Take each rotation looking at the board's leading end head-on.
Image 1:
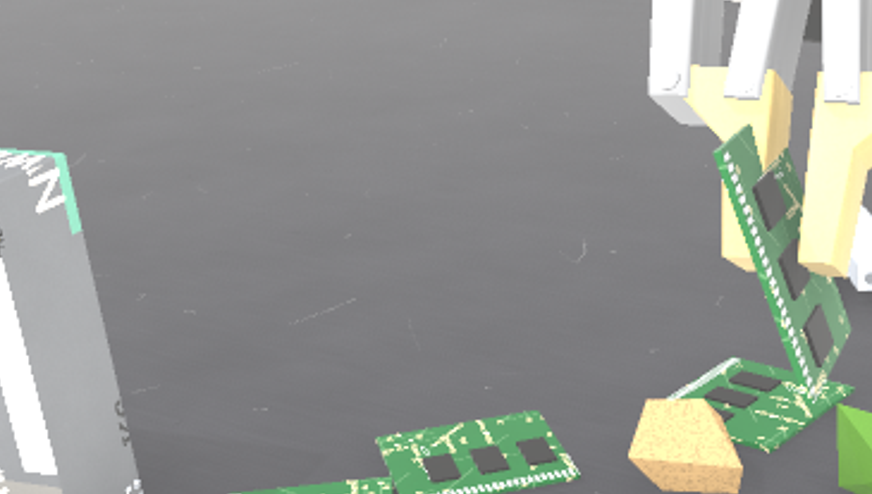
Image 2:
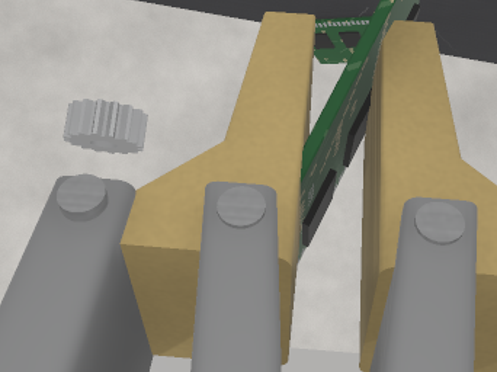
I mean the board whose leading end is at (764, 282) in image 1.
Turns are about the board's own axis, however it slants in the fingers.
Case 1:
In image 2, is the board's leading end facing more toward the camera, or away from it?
away

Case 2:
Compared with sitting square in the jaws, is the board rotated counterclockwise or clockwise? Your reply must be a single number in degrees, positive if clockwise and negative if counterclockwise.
-22

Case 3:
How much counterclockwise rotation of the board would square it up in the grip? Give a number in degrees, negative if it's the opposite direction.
-22
